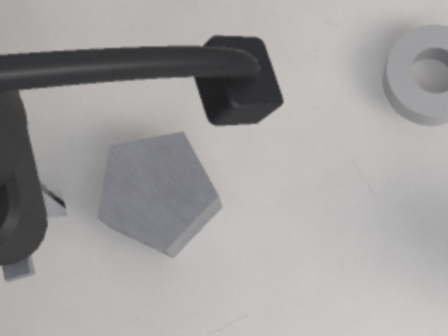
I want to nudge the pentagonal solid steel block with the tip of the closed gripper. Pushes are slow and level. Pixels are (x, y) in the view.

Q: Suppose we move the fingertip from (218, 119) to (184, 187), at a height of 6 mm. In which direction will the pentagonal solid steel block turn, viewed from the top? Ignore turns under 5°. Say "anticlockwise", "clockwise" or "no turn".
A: clockwise
